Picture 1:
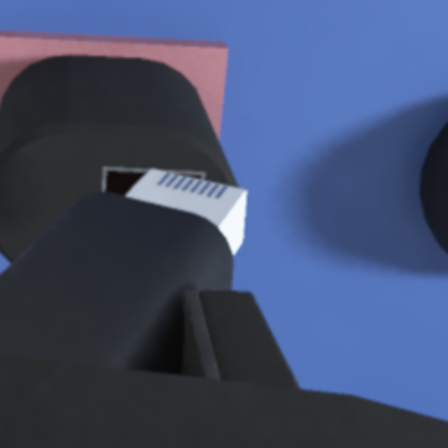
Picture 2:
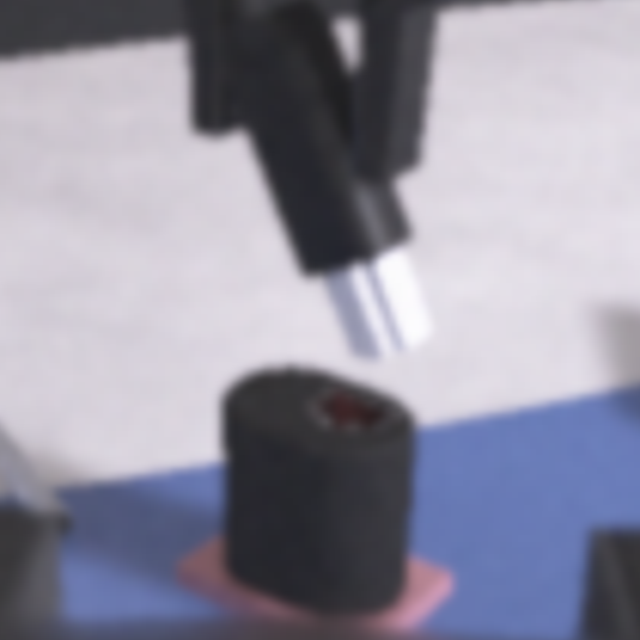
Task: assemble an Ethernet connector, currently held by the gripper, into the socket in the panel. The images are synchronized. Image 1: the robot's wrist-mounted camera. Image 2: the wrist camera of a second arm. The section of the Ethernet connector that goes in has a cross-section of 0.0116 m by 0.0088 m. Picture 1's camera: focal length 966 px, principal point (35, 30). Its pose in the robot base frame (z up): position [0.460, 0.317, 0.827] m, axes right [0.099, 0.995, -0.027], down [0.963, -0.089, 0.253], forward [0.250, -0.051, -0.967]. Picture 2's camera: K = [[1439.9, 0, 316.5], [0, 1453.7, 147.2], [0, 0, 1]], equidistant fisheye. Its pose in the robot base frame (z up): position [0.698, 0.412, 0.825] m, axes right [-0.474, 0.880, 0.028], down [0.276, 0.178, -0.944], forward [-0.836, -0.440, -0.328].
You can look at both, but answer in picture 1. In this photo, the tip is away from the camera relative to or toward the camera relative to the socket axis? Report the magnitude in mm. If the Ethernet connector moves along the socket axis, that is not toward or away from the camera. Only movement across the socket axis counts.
Toward, 3.2 mm
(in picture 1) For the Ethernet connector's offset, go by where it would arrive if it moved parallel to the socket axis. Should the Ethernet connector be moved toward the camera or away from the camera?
away from the camera
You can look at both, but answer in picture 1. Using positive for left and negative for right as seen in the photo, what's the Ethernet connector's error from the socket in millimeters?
-5.2 mm
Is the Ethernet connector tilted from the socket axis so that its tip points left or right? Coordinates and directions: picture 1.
Right
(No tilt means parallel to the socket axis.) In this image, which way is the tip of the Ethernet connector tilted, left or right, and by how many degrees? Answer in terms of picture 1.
Right, 26 degrees
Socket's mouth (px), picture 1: (151, 198)
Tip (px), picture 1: (196, 203)
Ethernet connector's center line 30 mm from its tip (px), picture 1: (90, 334)
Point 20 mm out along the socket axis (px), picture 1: (167, 274)
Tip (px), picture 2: (391, 345)
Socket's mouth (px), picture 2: (352, 410)
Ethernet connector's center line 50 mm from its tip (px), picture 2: (278, 50)
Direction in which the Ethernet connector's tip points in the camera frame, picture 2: [0.36, 0.93, 0.08]
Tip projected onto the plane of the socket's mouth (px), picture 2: (388, 406)
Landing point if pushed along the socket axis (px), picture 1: (185, 167)
